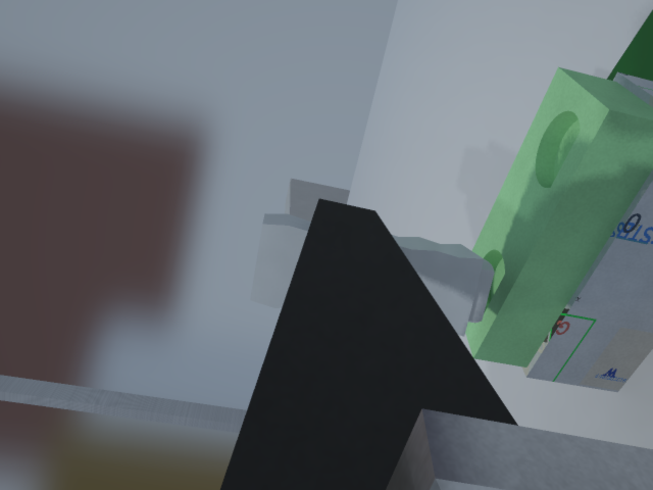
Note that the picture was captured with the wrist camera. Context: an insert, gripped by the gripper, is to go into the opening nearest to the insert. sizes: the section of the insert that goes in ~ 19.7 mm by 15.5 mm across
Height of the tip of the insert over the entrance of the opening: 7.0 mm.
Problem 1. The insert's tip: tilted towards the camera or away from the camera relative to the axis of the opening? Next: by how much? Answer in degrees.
1 degree towards

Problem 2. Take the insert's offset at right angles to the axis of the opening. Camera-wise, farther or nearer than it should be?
Nearer

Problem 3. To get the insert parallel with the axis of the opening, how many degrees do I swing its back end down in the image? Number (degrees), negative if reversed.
-1

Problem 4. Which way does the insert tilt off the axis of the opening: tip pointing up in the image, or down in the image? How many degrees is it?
1 degree up

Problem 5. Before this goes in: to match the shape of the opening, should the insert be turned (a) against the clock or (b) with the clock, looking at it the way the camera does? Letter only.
b

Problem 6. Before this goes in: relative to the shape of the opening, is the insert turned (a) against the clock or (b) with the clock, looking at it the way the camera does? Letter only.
a
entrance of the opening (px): [488, 281]
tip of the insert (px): [481, 291]
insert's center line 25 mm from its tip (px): [403, 278]
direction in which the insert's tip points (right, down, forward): [0.98, 0.16, 0.13]
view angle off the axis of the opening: 65 degrees
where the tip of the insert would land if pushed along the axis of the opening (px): [502, 295]
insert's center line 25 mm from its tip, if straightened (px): [404, 277]
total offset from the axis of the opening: 12.2 mm
